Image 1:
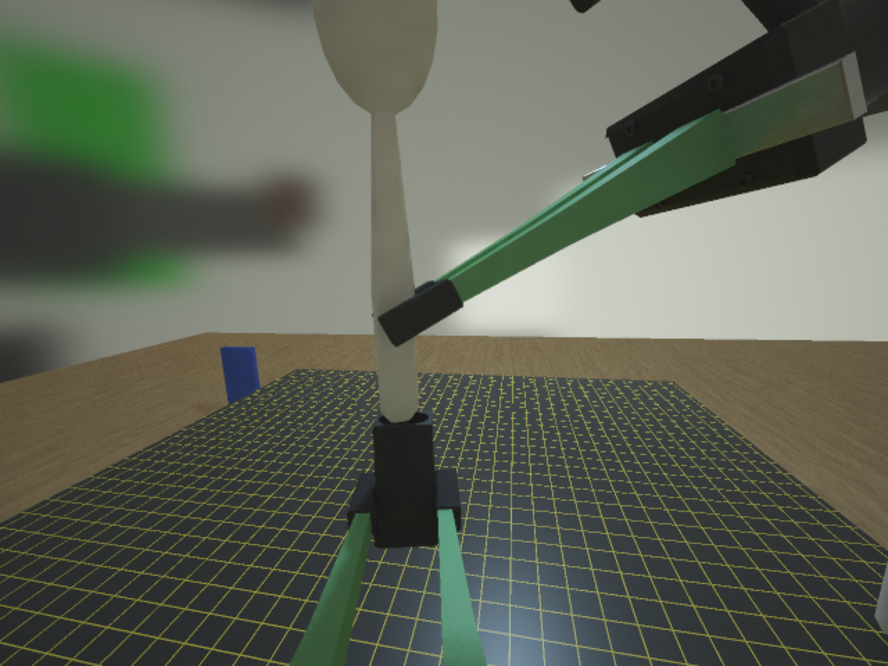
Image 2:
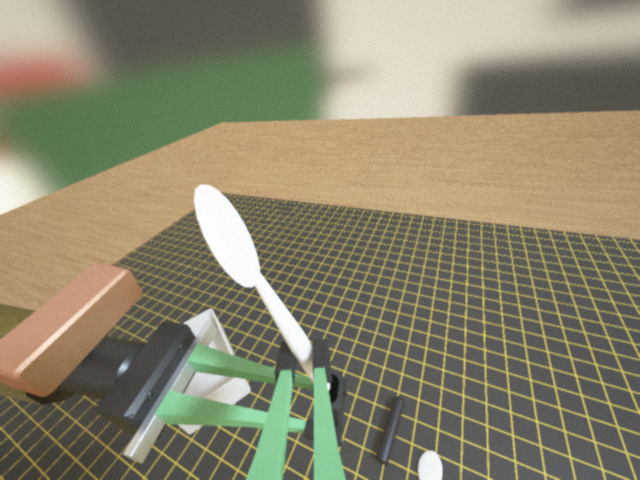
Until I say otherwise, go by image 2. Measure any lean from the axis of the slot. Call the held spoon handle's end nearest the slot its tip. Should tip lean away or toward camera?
away
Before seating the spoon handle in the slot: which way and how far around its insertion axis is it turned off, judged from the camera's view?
counterclockwise 14°
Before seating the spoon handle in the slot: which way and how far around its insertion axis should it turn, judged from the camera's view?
clockwise 14°
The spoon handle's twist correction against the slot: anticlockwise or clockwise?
The twist correction is clockwise.
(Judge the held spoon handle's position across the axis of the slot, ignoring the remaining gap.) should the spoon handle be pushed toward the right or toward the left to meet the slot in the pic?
toward the right
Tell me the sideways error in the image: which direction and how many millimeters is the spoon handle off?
Left, 1.7 mm
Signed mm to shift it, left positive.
-1.7 mm
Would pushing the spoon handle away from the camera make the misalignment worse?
Yes
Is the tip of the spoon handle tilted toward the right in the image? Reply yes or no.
yes
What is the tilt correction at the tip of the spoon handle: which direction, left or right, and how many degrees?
Left, 15°
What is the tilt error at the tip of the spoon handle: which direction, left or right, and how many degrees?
Right, 15°
